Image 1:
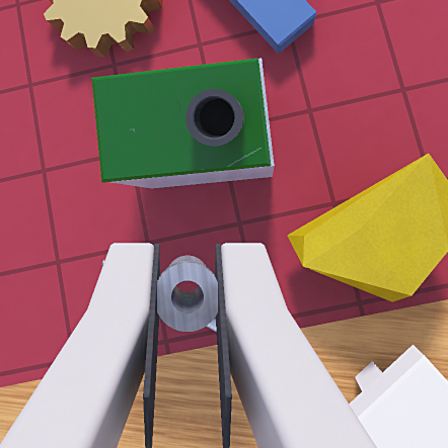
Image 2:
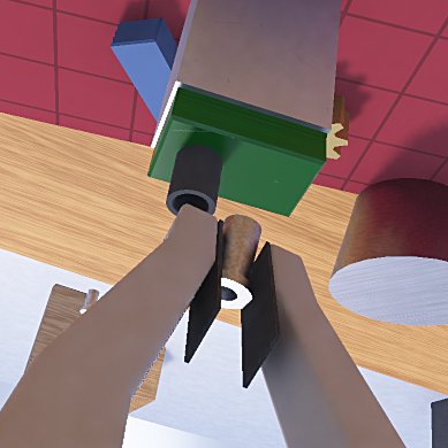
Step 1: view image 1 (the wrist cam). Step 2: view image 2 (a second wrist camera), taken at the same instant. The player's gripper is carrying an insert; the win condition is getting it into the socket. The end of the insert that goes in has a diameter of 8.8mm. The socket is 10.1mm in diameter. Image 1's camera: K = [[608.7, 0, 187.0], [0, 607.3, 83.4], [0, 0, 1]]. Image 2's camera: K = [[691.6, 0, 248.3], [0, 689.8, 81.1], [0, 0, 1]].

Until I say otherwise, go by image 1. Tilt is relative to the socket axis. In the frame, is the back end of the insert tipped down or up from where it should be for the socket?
up
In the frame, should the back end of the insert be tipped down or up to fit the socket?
down
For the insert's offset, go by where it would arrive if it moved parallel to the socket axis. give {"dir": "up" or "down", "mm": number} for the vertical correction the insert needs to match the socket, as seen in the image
{"dir": "up", "mm": 32.6}
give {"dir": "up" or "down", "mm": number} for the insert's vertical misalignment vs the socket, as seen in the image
{"dir": "down", "mm": 32.6}
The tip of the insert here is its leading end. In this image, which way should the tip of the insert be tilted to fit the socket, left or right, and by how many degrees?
Right, 7 degrees
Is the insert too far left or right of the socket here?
left
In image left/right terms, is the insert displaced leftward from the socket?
Yes
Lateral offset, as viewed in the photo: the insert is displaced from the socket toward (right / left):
Left
